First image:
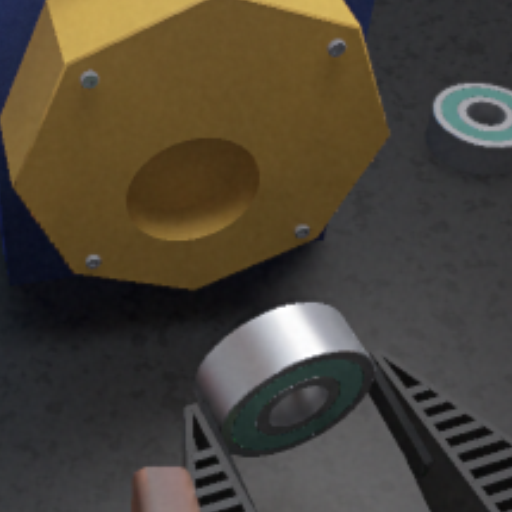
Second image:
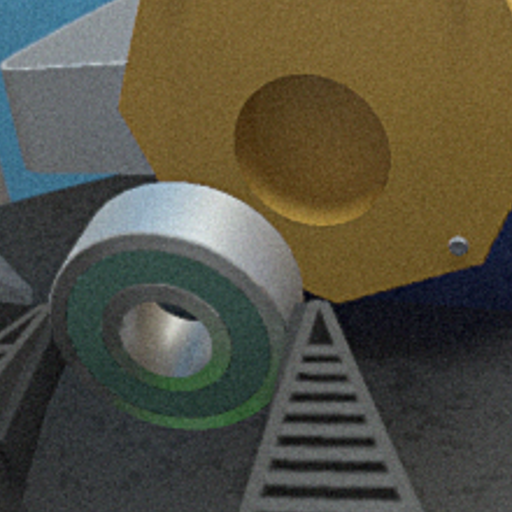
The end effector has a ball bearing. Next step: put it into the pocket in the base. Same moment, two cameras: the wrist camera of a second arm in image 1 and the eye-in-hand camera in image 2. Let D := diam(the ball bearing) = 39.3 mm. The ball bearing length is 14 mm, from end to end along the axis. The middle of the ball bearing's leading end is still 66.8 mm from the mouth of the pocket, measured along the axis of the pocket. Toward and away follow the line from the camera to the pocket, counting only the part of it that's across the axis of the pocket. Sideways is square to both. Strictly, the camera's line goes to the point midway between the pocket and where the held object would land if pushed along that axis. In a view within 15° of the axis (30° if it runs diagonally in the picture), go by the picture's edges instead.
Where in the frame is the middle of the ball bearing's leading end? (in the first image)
[269, 359]
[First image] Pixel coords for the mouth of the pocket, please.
[193, 191]
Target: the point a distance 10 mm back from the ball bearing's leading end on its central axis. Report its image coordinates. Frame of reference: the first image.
[289, 392]
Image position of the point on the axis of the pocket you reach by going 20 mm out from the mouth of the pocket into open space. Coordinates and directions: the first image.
[211, 240]
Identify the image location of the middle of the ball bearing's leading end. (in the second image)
[188, 286]
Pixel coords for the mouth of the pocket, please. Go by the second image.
[310, 152]
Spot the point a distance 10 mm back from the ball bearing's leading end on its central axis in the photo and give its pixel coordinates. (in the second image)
[172, 323]
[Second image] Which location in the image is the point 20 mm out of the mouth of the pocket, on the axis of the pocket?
[281, 190]
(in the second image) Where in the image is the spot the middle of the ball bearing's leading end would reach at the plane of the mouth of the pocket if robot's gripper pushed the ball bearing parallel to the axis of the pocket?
[311, 129]
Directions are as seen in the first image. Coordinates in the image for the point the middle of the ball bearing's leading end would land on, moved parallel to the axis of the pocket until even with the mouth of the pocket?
[197, 175]
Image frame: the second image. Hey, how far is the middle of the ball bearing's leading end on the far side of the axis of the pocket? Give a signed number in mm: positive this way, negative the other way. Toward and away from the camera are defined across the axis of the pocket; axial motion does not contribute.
-5.2
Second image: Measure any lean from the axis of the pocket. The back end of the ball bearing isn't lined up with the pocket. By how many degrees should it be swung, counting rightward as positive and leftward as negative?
-9°
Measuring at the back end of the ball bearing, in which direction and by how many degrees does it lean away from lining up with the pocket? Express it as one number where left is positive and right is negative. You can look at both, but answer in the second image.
-9°
